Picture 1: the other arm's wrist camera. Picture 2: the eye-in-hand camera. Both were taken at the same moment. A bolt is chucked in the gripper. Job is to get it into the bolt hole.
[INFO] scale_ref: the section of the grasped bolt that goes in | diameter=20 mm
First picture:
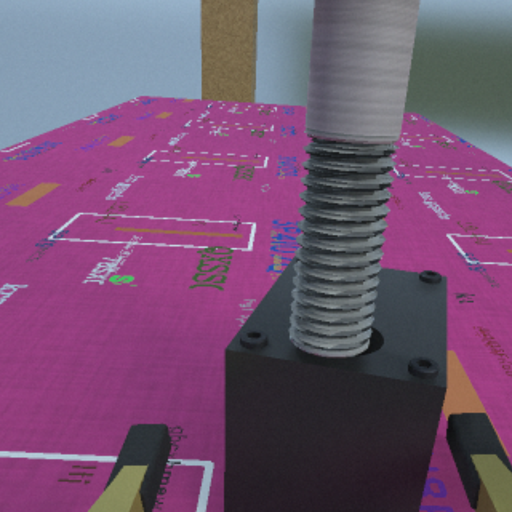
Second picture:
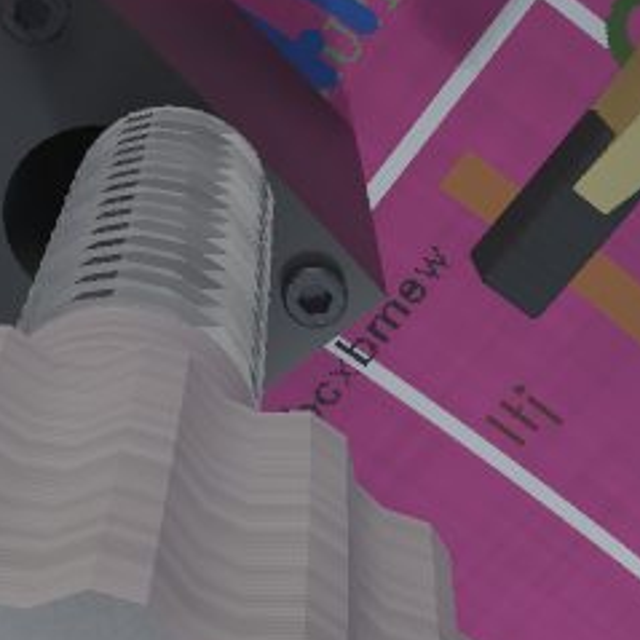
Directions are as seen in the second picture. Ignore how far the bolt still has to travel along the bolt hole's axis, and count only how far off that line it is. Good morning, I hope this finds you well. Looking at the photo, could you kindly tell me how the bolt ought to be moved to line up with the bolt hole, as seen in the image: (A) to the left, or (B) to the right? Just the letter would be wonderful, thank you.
A

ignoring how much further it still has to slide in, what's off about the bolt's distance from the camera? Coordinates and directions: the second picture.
it's too close

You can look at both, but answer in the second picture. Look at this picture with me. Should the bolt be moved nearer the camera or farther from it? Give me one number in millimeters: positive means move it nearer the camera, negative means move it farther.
-5 mm

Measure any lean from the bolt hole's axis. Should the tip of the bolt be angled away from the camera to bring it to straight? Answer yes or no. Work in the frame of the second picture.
yes
